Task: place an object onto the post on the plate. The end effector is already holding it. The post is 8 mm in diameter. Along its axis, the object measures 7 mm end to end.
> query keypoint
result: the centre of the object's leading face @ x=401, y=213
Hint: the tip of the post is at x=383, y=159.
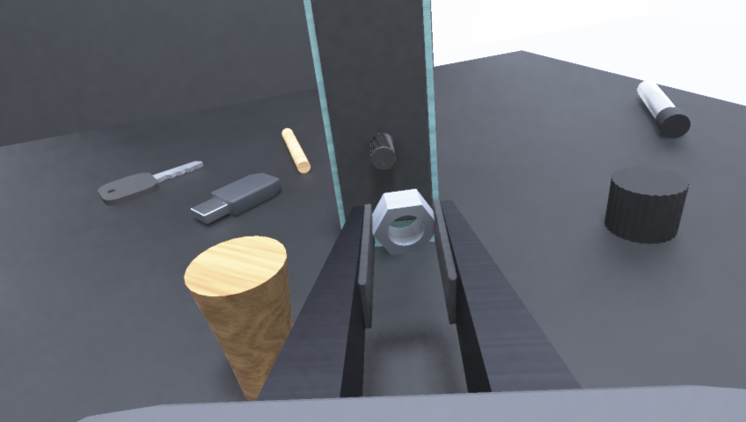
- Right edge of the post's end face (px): x=395, y=157
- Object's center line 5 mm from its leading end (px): x=404, y=226
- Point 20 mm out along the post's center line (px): x=384, y=188
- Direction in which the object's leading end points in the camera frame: [-0.11, -0.56, 0.82]

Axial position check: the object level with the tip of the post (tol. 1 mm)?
No
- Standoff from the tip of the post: 35 mm
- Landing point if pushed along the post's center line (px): x=394, y=156
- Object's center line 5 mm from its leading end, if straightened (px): x=402, y=224
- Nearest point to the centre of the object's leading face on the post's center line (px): x=386, y=216

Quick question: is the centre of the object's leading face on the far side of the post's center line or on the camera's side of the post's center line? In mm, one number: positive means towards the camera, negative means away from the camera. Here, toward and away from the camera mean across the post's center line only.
1

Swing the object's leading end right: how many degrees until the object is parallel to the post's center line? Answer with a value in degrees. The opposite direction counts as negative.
6

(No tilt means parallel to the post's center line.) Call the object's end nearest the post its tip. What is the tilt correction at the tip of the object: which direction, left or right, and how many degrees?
Right, 6°
